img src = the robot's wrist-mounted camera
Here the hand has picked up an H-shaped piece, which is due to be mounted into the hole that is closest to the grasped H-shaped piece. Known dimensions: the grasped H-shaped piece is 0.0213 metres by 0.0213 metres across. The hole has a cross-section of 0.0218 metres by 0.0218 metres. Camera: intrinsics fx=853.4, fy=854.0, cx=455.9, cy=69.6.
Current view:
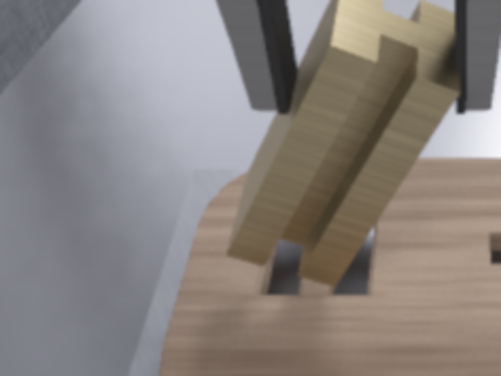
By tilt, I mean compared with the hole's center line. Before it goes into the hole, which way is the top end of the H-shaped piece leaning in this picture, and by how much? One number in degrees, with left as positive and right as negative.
-26°
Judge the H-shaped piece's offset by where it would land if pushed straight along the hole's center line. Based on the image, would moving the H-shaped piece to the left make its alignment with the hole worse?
Yes
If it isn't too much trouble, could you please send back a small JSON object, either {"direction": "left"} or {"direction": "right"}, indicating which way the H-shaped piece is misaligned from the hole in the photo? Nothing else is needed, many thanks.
{"direction": "left"}
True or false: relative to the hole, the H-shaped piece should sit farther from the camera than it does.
True
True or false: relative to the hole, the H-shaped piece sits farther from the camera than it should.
False
